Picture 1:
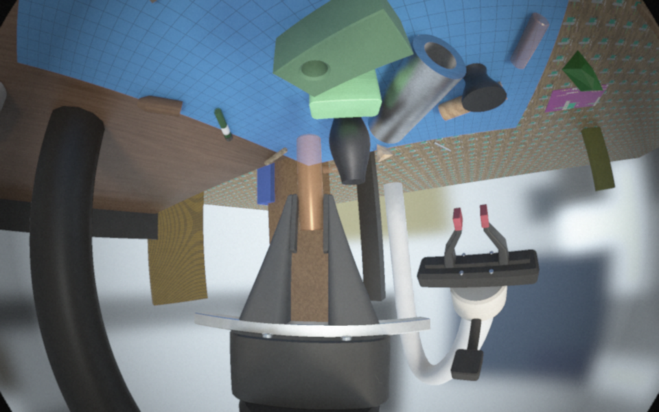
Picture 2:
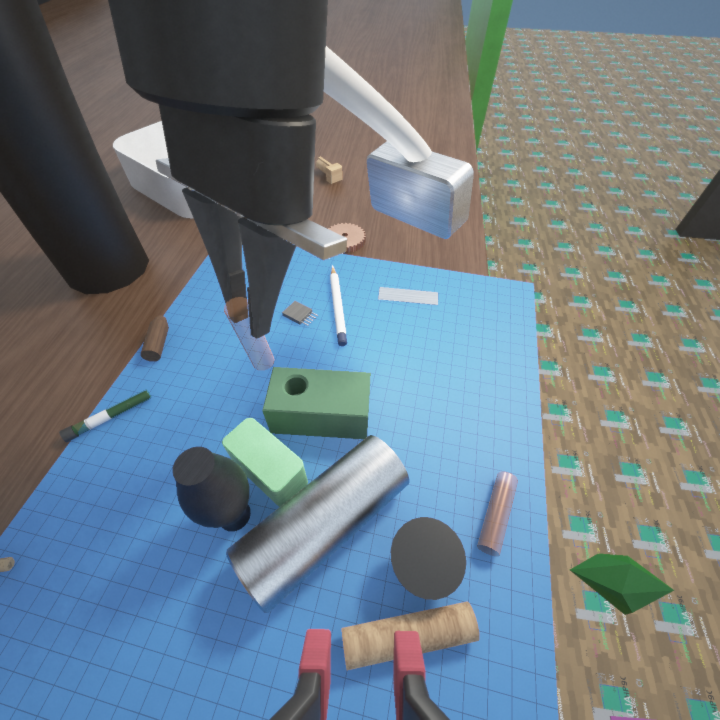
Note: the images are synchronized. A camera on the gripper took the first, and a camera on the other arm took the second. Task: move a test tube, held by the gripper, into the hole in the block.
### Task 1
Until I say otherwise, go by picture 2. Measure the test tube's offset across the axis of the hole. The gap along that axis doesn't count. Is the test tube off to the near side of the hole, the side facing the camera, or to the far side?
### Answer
near

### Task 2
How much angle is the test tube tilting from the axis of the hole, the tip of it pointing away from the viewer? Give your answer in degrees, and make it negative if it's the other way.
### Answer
+2.2

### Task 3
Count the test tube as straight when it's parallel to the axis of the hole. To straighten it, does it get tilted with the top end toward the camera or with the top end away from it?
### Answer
Top away

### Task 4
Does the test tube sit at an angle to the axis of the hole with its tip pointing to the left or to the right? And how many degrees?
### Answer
5.1° right

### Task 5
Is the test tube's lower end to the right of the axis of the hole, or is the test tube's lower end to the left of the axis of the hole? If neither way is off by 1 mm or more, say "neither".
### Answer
Left

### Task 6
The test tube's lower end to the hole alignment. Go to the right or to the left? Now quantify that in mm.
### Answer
15.7 mm right
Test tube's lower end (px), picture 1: x=308, y=137
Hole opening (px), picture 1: x=314, y=71
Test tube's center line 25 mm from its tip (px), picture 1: x=310, y=181
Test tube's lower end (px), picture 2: x=263, y=362
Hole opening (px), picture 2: x=295, y=385
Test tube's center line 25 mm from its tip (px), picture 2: x=251, y=337
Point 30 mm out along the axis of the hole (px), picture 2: x=289, y=358
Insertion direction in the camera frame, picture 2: [-0.01, 0.61, 0.79]
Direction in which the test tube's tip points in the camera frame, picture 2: [0.06, 0.55, 0.83]
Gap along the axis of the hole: 36.3 mm
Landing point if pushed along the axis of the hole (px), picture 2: x=273, y=394
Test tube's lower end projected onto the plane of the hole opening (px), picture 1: x=307, y=86

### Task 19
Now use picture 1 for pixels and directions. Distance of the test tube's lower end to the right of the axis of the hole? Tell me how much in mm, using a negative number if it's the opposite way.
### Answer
-4.8

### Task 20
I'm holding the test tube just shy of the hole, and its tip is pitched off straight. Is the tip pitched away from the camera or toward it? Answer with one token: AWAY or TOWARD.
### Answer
TOWARD

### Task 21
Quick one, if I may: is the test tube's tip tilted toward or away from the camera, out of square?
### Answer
Toward
